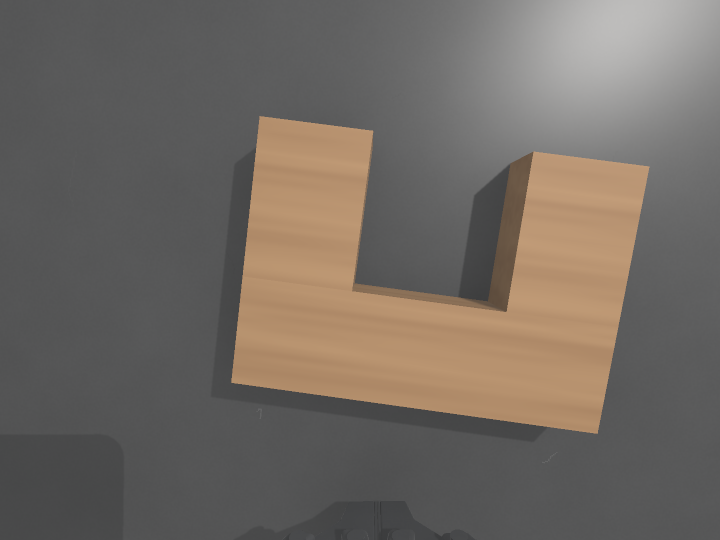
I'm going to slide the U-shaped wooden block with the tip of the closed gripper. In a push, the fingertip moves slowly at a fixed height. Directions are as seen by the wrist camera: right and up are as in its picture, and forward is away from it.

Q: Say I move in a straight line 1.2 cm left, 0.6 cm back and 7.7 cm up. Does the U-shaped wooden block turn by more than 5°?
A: Yes
